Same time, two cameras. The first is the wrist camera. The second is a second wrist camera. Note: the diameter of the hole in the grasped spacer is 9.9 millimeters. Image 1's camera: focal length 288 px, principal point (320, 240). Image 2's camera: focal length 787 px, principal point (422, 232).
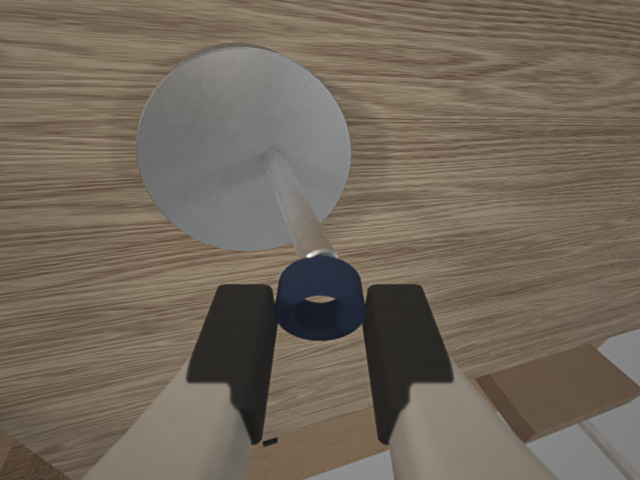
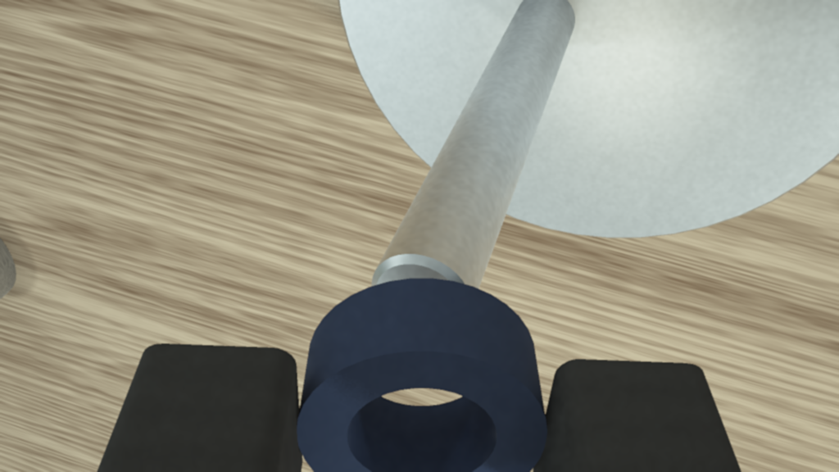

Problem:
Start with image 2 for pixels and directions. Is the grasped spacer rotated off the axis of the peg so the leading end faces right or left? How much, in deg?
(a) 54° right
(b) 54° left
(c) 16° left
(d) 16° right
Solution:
c
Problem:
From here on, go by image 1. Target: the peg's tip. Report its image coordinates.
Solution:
(321, 265)
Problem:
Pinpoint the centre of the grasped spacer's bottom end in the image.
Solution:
(320, 286)
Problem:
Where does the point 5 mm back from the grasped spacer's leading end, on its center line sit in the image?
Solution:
(320, 305)
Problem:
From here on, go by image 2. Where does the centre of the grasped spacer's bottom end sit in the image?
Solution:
(421, 361)
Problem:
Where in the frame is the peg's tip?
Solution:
(418, 300)
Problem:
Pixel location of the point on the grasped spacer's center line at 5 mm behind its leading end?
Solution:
(421, 415)
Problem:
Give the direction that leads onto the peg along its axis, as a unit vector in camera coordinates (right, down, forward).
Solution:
[0.28, -0.57, 0.77]
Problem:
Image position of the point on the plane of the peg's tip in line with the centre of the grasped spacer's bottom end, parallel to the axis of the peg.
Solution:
(443, 308)
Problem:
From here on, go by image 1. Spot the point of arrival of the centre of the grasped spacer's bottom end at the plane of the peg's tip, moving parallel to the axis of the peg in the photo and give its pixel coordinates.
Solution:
(312, 266)
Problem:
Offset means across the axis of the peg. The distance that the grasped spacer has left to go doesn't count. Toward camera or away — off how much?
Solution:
0.8 mm toward the camera.
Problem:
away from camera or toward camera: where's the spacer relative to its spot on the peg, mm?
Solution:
toward camera, 0.8 mm
